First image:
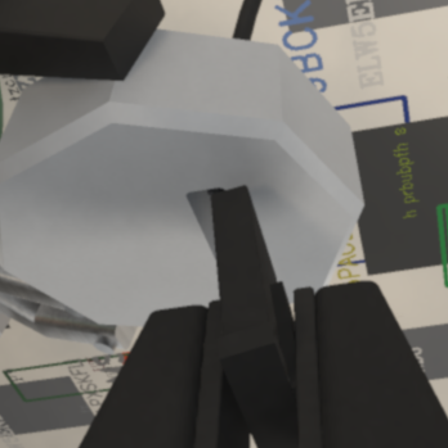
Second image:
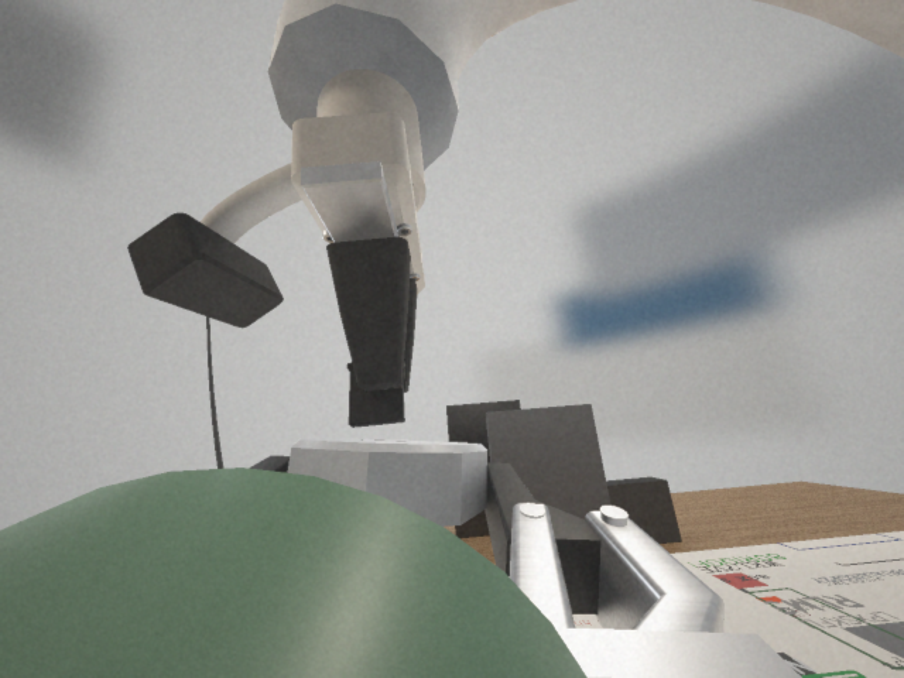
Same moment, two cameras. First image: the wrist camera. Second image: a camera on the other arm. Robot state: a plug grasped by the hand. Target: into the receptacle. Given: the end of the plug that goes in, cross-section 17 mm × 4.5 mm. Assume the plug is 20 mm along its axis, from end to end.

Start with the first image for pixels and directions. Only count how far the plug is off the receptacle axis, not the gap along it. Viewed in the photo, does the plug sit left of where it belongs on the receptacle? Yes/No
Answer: No

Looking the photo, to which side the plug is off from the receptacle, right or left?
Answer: Right

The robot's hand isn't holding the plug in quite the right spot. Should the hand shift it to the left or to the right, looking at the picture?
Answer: It should shift it to the left.

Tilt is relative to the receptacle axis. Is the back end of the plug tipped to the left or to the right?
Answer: right

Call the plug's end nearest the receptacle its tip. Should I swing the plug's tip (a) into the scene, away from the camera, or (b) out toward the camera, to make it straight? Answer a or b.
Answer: b

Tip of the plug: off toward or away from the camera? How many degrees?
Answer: Away, 10°

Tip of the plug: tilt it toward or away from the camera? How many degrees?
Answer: Toward, 10°

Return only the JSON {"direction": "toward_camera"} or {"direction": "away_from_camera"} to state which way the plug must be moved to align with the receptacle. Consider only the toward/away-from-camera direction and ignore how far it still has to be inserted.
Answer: {"direction": "away_from_camera"}
